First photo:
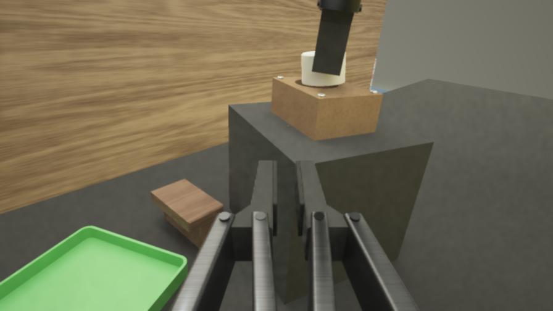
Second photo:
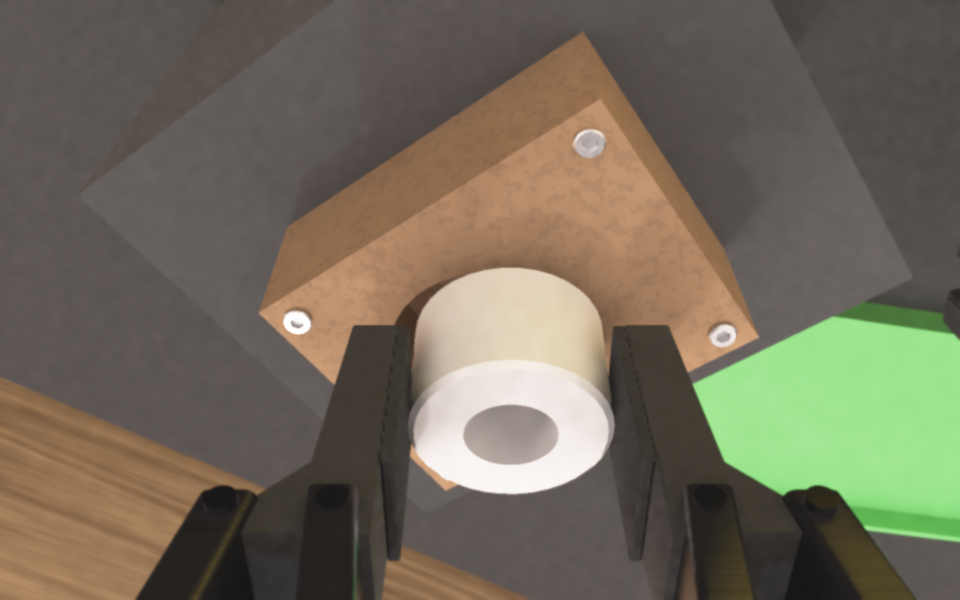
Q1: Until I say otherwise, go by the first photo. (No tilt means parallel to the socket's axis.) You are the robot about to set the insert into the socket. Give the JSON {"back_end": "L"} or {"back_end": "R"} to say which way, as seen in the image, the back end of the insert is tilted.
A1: {"back_end": "L"}
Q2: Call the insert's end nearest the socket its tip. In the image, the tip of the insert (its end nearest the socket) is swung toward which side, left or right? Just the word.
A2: right
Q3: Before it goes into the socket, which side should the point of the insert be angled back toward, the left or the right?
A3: It should be angled back toward the left.
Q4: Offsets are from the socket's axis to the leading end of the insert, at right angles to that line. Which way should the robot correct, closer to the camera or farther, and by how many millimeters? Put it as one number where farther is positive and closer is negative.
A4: +4.8 mm
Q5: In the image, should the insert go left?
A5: Yes
